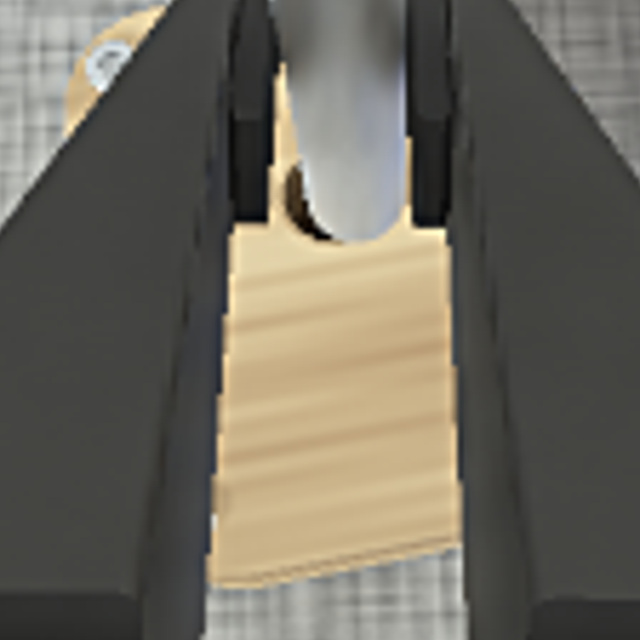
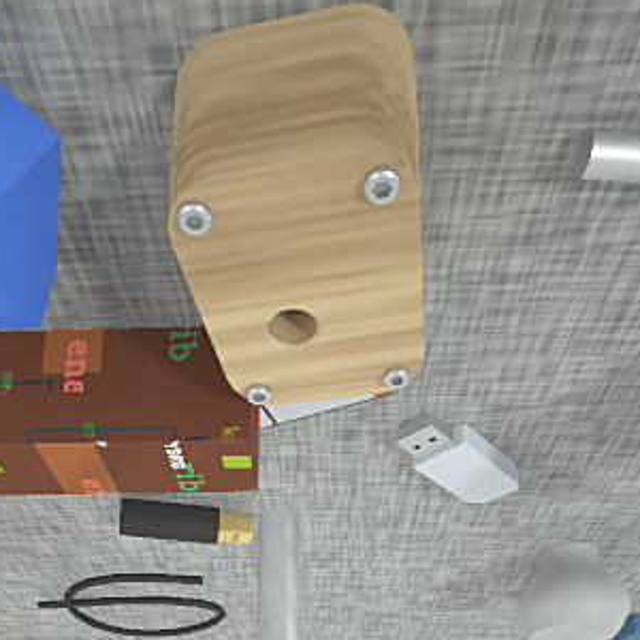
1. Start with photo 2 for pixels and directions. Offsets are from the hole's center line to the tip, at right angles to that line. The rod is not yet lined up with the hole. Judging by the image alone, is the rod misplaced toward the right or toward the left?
Toward the left
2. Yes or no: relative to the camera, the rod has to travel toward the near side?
No
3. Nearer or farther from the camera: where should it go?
farther
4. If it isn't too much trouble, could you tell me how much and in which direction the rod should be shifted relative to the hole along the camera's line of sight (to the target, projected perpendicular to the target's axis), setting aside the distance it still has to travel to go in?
10.7 mm away from the camera
